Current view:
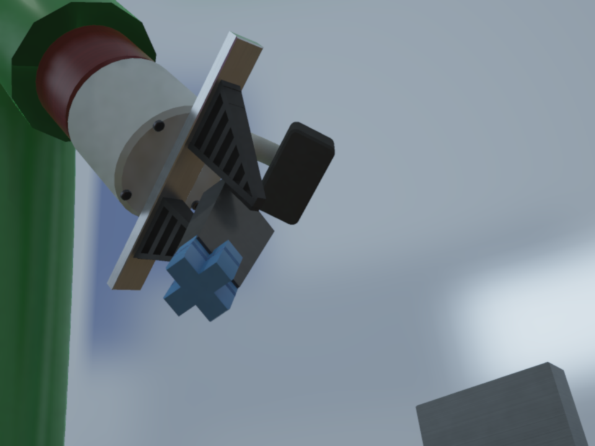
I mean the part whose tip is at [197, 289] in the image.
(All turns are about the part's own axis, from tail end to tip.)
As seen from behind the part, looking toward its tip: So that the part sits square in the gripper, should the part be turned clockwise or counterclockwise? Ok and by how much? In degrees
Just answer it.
Clockwise, 25°

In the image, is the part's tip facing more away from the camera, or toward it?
Toward
